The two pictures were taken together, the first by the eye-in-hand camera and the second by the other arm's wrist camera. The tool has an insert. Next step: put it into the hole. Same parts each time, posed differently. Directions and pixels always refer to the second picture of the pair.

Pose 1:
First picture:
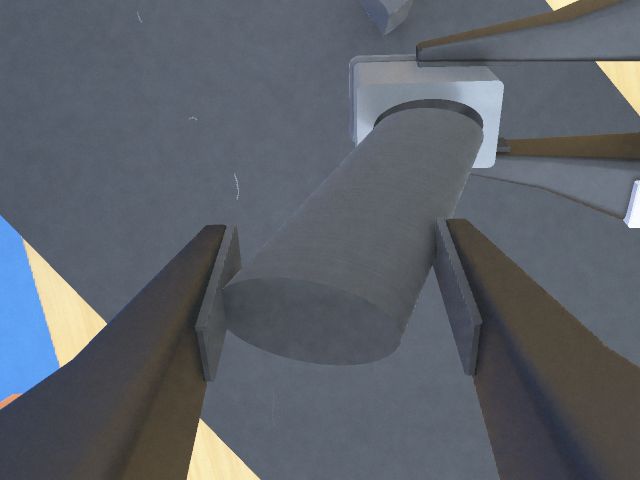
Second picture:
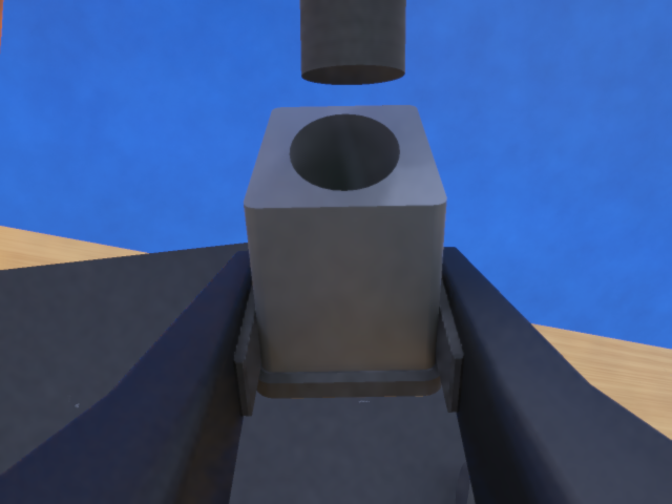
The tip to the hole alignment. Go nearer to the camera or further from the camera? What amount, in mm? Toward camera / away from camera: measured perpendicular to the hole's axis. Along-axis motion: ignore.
2.0 mm nearer

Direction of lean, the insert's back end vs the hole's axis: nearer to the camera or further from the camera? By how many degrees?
20° further

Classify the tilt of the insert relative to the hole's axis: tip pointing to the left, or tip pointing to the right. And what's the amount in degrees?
1° left

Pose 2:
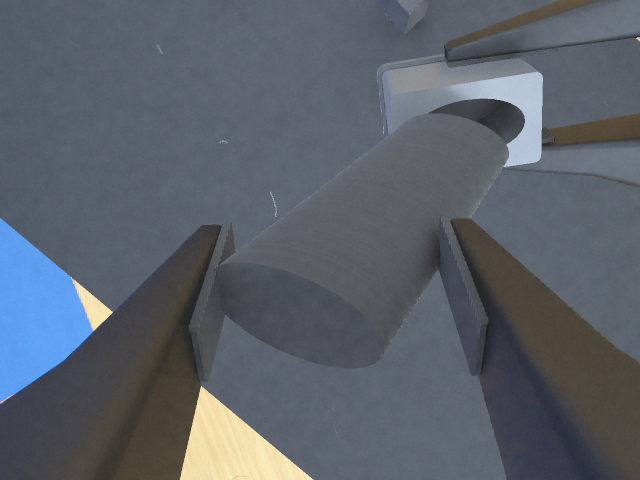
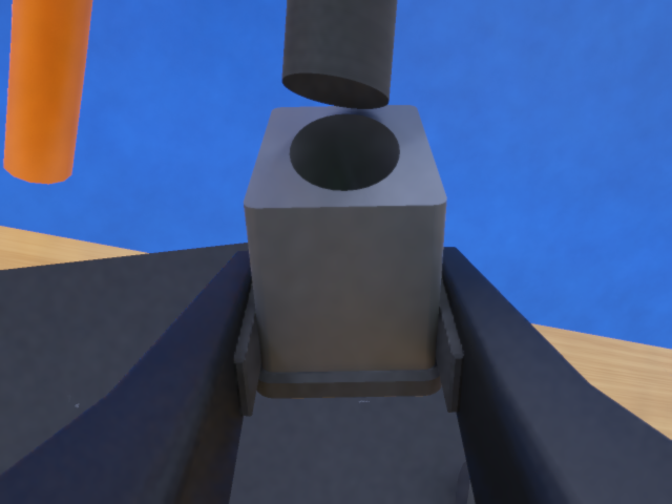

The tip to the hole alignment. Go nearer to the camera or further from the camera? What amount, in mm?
5.7 mm nearer

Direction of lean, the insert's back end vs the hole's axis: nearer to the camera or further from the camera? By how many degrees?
25° further

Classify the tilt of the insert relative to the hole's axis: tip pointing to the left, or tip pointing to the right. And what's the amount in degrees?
6° left

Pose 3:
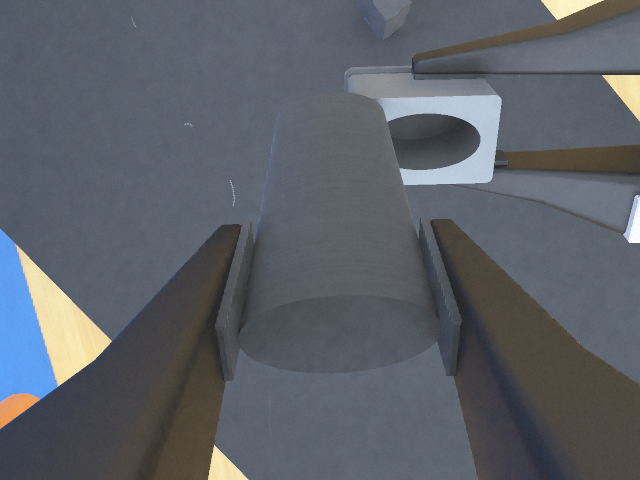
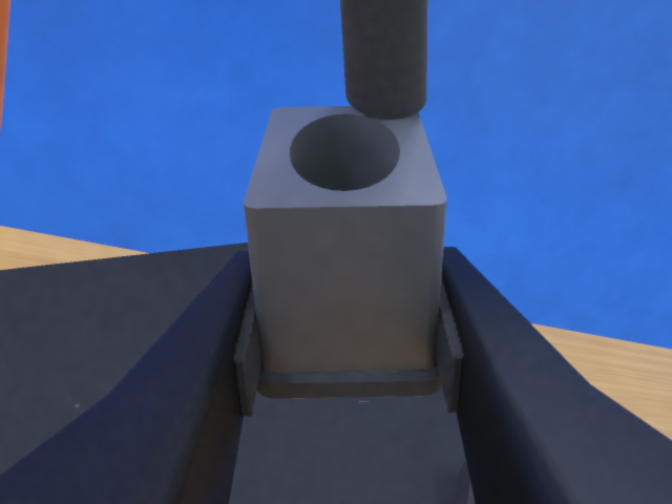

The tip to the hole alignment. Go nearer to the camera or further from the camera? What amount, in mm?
29.9 mm nearer

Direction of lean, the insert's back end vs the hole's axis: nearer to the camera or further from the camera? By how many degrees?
1° nearer

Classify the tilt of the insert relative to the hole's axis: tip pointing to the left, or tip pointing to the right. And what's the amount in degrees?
2° right
